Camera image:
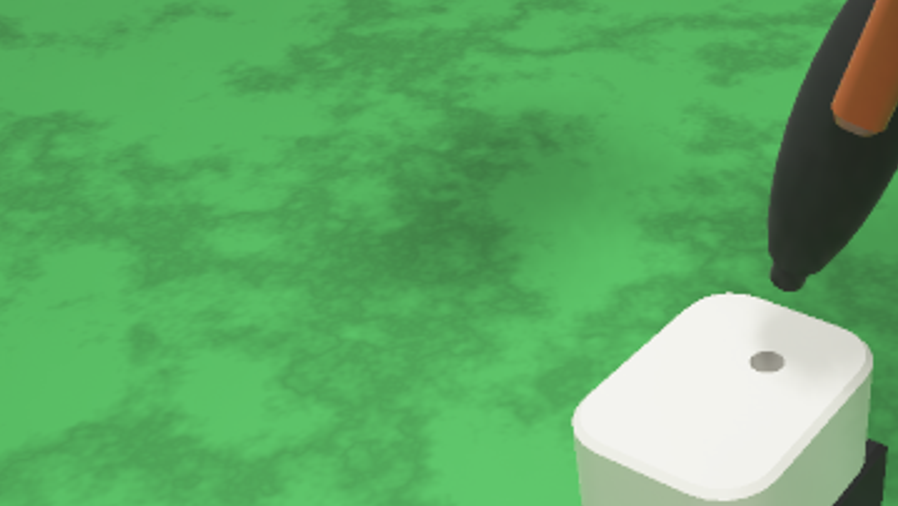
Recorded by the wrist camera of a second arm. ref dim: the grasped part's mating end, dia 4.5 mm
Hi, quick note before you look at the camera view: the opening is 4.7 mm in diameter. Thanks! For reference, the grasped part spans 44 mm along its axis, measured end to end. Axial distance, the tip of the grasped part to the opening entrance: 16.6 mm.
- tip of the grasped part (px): [786, 278]
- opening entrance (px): [767, 362]
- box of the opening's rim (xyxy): [749, 351, 784, 373]
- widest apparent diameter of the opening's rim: 35 px
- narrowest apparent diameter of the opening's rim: 22 px
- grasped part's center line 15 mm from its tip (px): [823, 191]
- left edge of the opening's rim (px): [749, 361]
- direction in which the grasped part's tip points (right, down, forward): [-0.23, 0.57, 0.79]
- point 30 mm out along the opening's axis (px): [770, 160]
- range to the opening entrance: 16.4 cm
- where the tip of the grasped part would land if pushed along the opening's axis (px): [783, 384]
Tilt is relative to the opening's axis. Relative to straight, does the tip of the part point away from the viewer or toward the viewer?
away
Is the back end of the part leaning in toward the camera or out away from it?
toward
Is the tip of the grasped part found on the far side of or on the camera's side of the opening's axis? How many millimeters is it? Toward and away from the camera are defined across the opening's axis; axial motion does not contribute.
camera's side, 4.7 mm
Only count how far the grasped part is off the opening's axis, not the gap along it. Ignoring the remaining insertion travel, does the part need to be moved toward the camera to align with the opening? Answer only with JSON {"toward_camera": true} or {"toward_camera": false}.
{"toward_camera": false}
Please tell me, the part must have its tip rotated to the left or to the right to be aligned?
To the right.
